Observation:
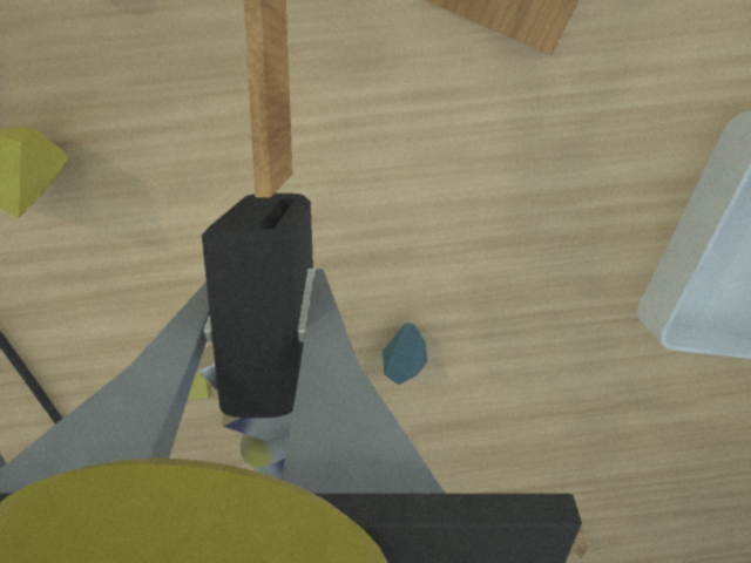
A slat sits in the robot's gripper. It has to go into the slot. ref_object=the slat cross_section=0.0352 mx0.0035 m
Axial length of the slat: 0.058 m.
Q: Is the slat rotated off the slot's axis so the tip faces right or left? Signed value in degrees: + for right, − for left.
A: -1
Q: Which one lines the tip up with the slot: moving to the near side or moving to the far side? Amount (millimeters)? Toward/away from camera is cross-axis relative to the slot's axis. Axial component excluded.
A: 0.0 mm
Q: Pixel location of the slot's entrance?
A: (278, 212)
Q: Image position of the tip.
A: (276, 185)
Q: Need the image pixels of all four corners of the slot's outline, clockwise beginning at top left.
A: (281, 199), (295, 199), (274, 228), (256, 228)
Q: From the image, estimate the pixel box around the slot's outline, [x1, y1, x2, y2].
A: [256, 199, 295, 228]
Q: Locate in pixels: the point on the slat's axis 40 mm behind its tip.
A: (268, 12)
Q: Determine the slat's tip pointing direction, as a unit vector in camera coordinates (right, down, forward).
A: [-0.01, 0.95, 0.32]
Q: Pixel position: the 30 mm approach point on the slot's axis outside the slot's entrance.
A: (270, 89)
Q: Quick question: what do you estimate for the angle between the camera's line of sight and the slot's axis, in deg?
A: 78°
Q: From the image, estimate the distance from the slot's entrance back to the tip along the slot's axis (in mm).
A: 7.0 mm
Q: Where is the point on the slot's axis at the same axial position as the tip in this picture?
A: (276, 185)
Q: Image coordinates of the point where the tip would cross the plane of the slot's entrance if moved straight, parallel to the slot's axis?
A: (277, 212)
